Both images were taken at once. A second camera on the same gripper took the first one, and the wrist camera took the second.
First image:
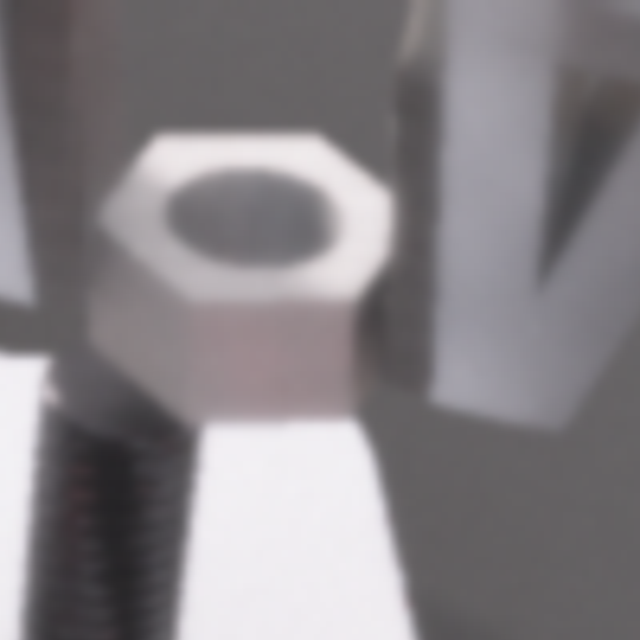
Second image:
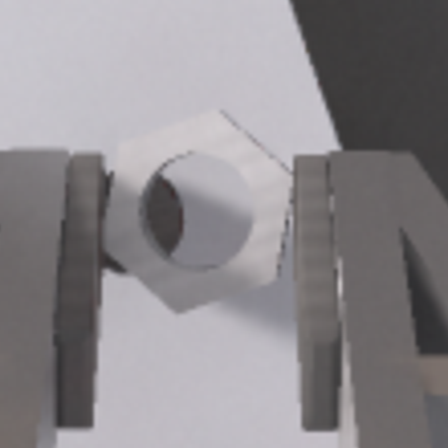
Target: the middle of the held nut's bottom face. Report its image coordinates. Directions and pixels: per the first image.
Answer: [248, 347]

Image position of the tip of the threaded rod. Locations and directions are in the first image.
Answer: [124, 383]

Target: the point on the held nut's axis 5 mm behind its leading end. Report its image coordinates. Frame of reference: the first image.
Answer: [254, 220]

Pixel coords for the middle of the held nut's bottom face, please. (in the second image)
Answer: [203, 209]

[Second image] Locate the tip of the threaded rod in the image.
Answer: [130, 221]

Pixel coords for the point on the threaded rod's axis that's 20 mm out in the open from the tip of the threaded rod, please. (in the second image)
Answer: [122, 228]

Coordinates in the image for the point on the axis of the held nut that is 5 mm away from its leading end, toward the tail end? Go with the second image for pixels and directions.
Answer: [196, 211]

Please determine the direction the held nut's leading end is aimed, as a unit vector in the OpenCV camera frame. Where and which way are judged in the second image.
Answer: [0.06, 0.16, 0.98]

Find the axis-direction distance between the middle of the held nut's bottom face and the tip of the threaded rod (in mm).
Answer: 2 mm

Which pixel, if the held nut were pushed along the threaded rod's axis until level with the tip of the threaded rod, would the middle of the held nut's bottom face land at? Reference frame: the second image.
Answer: [202, 209]

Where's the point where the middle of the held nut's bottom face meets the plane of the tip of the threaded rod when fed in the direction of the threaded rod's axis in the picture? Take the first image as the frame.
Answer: [241, 400]

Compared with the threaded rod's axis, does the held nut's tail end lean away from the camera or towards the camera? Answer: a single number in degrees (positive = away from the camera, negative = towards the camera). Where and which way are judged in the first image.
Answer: 0

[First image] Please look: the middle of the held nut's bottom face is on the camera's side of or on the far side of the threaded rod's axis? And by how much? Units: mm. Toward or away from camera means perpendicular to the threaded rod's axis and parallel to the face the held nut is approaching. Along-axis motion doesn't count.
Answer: 0 mm

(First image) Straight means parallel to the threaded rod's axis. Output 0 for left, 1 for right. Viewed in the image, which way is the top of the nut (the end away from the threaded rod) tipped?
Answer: 0

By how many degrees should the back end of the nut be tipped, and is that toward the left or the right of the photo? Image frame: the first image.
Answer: 4°, toward the right.

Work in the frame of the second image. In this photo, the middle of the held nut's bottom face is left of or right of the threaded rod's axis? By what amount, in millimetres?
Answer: right, 4 mm

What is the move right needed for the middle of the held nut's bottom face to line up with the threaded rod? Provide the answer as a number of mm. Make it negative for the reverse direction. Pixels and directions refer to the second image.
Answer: -4
